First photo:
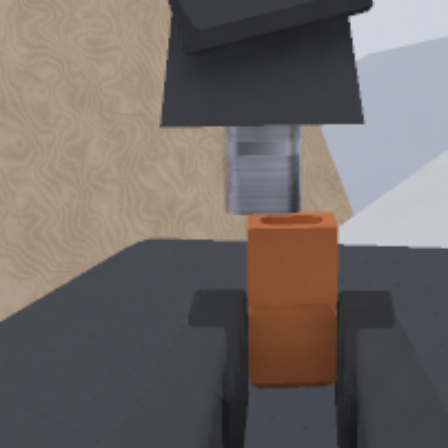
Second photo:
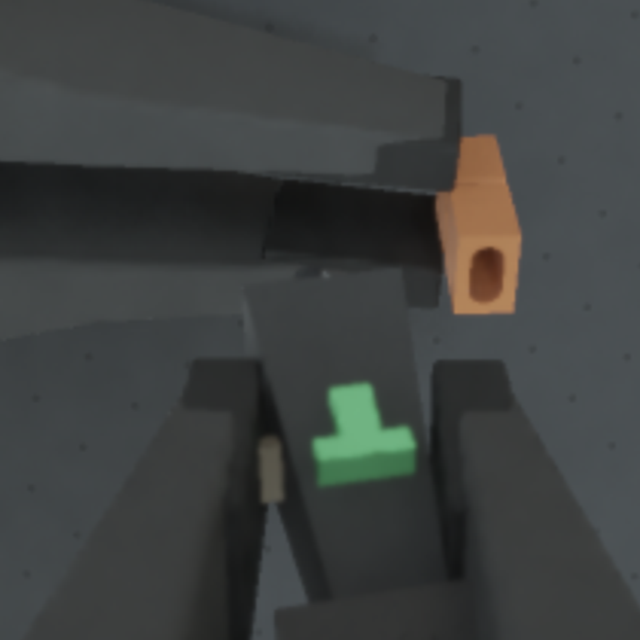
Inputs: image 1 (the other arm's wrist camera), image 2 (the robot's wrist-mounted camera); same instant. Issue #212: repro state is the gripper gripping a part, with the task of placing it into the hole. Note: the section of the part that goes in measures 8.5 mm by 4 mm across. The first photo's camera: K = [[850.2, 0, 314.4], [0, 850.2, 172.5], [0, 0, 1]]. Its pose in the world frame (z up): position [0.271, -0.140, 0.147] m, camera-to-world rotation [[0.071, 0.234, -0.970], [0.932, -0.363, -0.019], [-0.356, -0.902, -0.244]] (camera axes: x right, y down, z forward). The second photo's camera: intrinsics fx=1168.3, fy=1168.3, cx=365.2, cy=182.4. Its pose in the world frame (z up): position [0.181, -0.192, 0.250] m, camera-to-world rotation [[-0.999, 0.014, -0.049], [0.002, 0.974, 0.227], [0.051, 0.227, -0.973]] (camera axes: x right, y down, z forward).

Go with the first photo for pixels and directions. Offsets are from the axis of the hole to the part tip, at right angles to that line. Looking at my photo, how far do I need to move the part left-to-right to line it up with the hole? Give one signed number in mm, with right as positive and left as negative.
+3.4 mm

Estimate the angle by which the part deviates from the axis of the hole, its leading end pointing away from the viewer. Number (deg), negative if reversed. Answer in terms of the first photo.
-8

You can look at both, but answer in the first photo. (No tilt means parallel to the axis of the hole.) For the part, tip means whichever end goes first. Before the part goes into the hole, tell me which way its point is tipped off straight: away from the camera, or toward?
Toward

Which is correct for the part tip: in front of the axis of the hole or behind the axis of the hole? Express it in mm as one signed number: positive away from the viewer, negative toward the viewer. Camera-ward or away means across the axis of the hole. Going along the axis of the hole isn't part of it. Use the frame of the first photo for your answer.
-21.8

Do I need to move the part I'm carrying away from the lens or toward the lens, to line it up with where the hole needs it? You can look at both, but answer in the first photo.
I need to move it away from the lens.

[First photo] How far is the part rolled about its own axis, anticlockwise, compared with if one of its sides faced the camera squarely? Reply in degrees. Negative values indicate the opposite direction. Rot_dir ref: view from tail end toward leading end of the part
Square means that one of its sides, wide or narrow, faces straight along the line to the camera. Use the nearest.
1
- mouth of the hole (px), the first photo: [291, 220]
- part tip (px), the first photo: [263, 211]
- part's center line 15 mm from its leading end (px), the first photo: [260, 74]
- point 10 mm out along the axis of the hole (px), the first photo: [291, 148]
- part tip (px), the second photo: [310, 293]
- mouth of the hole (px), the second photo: [486, 275]
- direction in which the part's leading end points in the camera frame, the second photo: [-0.18, -0.55, 0.82]
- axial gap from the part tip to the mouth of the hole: 7.5 mm
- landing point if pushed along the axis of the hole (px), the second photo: [309, 252]
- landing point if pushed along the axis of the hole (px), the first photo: [264, 276]

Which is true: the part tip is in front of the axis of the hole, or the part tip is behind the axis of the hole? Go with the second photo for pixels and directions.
in front

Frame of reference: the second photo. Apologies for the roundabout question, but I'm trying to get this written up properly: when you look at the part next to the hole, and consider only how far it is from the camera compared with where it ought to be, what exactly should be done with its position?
Move it farther from the camera
